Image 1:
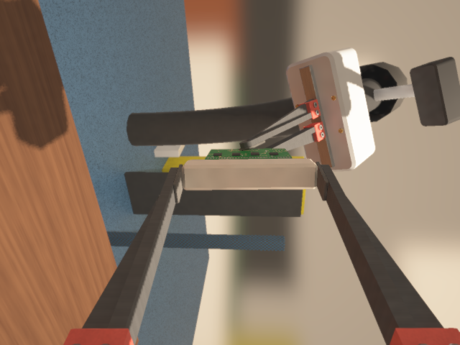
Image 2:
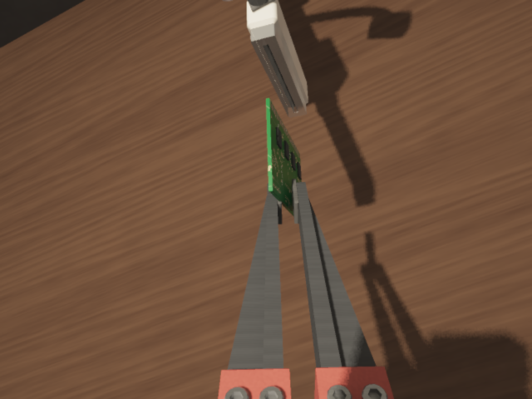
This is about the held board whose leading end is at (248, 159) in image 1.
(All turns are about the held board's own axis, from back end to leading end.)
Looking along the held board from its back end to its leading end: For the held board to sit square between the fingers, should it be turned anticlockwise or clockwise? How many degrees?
clockwise, 15°
